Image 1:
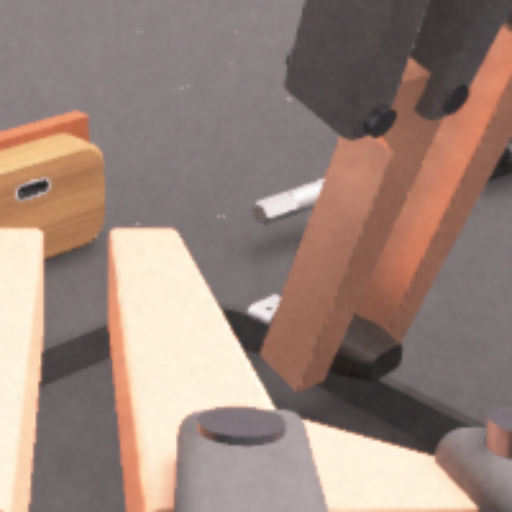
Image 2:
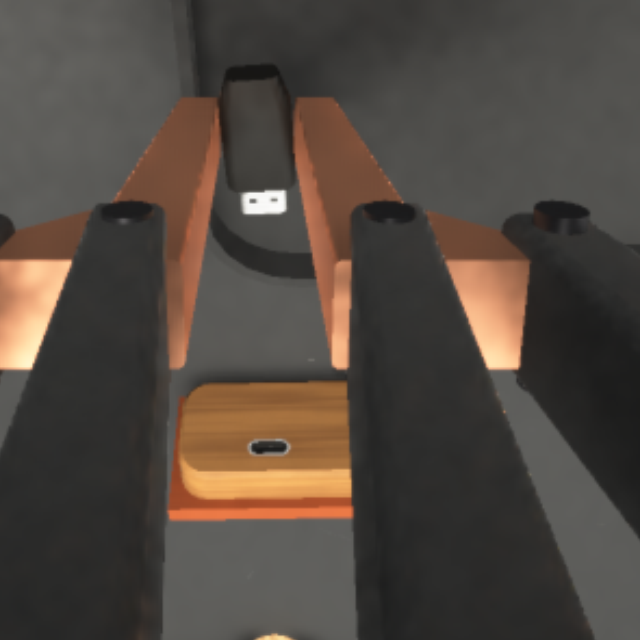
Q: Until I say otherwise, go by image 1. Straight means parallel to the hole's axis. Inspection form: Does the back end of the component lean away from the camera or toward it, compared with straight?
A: The back end leans 2° away from the camera.
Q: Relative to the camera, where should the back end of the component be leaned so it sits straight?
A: Toward the camera
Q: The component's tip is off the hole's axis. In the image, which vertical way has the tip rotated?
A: Down
